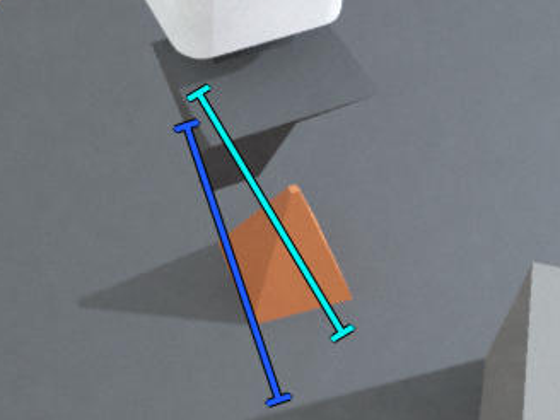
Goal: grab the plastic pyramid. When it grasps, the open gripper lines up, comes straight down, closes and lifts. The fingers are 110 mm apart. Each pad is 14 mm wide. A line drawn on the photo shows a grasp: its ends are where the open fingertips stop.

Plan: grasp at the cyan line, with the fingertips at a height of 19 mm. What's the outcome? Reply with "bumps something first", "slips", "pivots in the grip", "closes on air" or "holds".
holds
